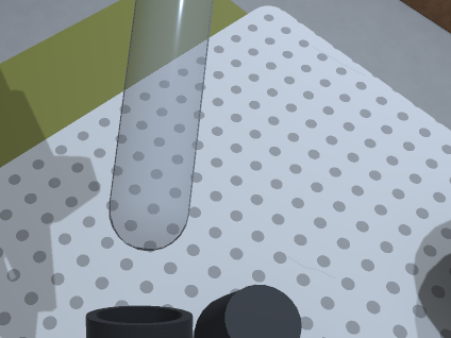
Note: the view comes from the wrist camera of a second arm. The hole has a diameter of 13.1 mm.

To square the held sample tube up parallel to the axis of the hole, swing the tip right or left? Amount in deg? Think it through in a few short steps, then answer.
Tip at (144, 249)
30 mm back along its center line: (166, 63)
If it were straight, that would be at (144, 49)
The difference has a component of 23.4 px right
At about 6.49 px/mm, that's 23.4 / 6.49 = 3.6 mm
Its back end leans asin(3.6 / 30) = 7° that way, so its tip points left
Final answer: 7° right

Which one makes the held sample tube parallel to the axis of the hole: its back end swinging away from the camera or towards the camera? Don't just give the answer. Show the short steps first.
If it were straight, the held sample tube would be seen about 88° from end-on
It's seen about 96° from end-on
Its back end leans 96 - 88 = 8° away from the camera, so its tip points towards the camera
Final answer: Towards
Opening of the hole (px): (139, 314)
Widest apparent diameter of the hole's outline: 88 px
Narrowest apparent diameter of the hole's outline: 16 px
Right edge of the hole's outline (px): (182, 314)
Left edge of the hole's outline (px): (95, 314)
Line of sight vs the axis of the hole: 79°
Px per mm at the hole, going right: 6.7
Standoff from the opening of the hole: 9.6 mm
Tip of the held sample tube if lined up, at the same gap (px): (139, 250)
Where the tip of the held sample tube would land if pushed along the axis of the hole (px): (144, 312)
